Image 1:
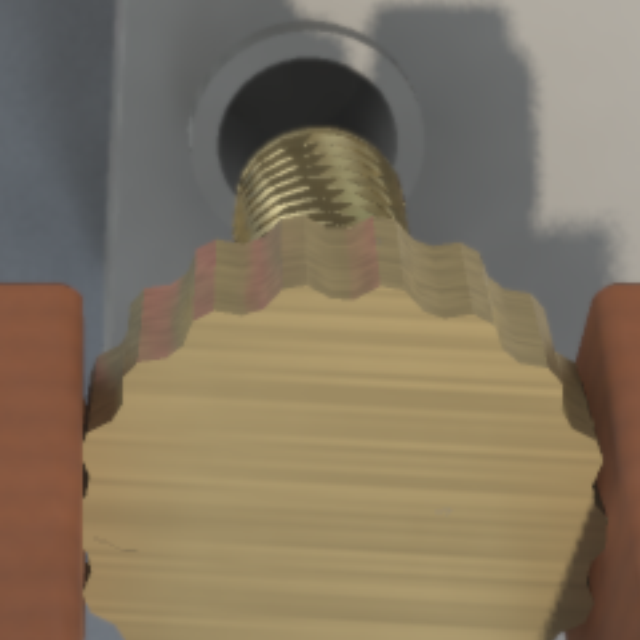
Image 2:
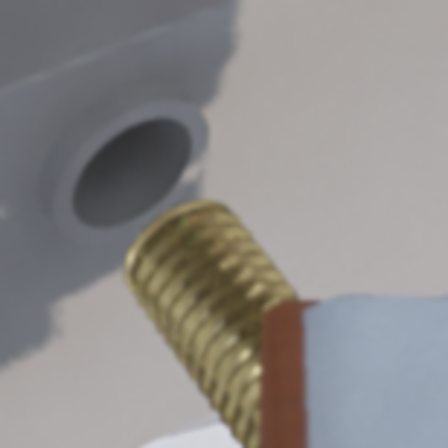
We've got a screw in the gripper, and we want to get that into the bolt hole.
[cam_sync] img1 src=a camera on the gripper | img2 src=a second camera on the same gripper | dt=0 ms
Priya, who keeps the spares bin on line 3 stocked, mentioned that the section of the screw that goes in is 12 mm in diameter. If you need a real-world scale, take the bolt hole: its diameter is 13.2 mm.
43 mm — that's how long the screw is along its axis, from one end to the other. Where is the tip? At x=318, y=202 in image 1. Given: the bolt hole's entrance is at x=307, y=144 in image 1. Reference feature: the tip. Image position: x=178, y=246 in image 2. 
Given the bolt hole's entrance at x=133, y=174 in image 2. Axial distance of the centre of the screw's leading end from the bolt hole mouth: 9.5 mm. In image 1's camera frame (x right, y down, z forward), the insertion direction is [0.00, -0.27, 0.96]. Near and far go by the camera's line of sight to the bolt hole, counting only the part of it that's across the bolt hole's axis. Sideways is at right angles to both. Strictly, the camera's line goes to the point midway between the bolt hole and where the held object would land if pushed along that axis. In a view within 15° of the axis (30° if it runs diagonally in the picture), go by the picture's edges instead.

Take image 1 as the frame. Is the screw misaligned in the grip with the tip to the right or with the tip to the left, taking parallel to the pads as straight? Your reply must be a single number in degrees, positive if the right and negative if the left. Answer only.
3

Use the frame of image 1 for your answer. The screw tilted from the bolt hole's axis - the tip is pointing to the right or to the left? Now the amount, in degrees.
Right, 4°

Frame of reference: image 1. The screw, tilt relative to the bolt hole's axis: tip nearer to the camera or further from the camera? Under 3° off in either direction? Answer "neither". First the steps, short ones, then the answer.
If it were straight, the screw would be seen about 20° from end-on
It's seen about 24° from end-on
Its back end leans 24 - 20 = 4° further from the camera, so its tip points nearer to the camera
Final answer: Nearer

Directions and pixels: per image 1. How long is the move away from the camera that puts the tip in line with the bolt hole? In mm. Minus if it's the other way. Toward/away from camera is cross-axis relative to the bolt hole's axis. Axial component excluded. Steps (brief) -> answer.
Image 1: tip at x=318, y=202, bolt hole at x=307, y=144
Image 2: tip at x=178, y=246, bolt hole at x=133, y=174
Let g be the gap along the axis, d the offset away from image 1's camera, and s the offset to the right in image 1
s ≈ -0.3 mm
In image 1 it looks 4.1 mm out along the axis: 0.31 g + 0.95 d = 4.1
In image 2 it looks 7.6 mm out along the axis: 0.83 g - 0.11 d + 0.55 s = 7.6
Solving: g = 9.5 mm, d = 1.2 mm
Final answer: -1.2
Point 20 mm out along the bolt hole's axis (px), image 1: x=331, y=237
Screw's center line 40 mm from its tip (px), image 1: x=336, y=500
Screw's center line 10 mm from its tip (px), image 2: x=234, y=321
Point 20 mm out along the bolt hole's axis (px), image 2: x=256, y=319
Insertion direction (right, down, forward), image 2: [-0.57, -0.65, 0.51]
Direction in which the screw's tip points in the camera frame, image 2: [-0.50, -0.64, 0.58]
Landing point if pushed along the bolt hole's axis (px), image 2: x=121, y=179
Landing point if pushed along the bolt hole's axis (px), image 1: x=307, y=160

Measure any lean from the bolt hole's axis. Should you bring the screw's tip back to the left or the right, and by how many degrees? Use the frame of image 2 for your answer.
The left, 3°

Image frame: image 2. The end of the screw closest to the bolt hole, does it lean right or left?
It leans right.
